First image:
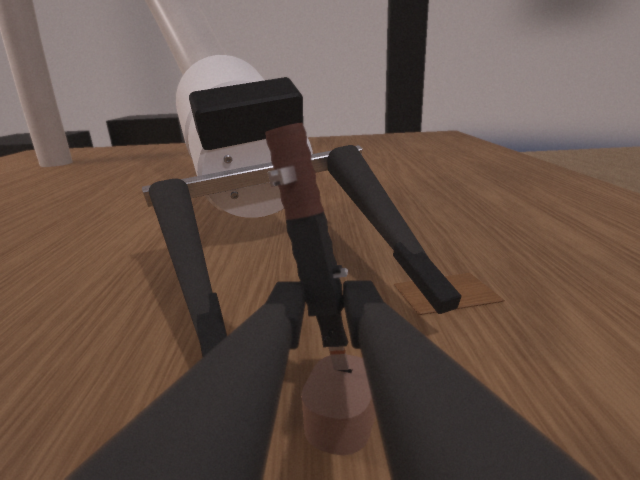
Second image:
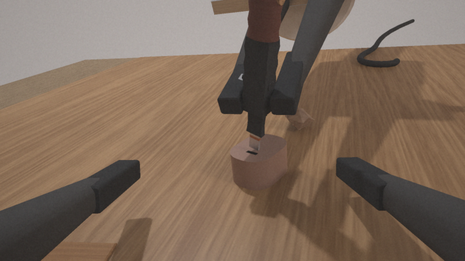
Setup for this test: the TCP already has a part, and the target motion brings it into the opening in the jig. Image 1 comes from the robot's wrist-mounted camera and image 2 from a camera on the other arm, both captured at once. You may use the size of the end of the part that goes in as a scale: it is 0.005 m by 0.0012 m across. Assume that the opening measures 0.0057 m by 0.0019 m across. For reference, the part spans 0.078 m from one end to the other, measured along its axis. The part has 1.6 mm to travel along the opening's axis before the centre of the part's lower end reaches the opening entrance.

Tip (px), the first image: (341,369)
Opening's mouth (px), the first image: (343,369)
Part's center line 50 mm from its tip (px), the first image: (306,222)
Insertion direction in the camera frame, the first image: [0.04, 0.92, 0.39]
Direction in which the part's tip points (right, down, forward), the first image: [0.22, 0.95, 0.20]
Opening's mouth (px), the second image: (251,152)
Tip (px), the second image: (254,148)
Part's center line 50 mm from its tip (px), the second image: (262,42)
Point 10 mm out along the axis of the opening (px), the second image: (250,132)
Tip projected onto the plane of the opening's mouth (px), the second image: (254,151)
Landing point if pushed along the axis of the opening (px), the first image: (341,373)

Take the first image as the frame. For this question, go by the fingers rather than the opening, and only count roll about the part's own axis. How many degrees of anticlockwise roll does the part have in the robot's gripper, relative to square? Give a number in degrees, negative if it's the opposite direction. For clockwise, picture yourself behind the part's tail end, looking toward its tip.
-19

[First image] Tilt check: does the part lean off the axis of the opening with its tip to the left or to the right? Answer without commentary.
Right

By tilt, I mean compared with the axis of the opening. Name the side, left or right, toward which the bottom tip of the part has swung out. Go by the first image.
right

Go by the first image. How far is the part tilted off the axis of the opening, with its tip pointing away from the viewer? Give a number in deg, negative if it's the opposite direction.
-10

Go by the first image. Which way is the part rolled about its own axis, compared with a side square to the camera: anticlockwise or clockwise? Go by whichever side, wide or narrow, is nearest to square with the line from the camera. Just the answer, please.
Clockwise

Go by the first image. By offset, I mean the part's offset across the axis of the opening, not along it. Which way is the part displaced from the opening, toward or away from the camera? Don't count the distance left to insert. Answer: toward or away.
toward

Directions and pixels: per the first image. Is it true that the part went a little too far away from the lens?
No
